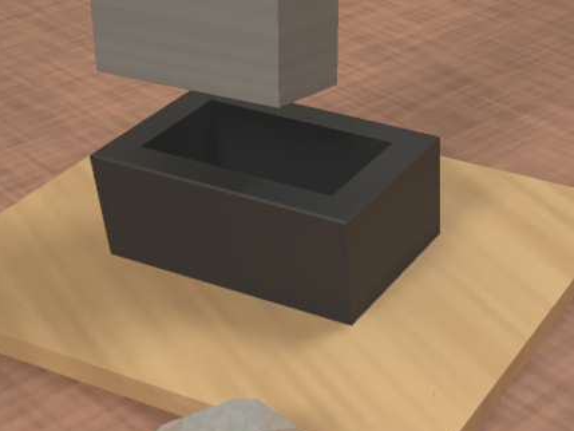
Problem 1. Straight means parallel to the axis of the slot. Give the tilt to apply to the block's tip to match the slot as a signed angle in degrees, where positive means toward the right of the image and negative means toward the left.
+5°
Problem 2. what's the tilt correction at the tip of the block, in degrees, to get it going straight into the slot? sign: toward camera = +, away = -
-9°
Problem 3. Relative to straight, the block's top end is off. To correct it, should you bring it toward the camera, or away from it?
toward
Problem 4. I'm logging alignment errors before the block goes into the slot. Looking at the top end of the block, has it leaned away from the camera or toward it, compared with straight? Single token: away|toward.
away
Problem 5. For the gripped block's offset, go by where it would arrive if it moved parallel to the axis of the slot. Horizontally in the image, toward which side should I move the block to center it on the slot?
The right.
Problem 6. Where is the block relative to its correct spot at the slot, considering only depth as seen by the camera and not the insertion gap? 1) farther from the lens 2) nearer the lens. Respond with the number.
1
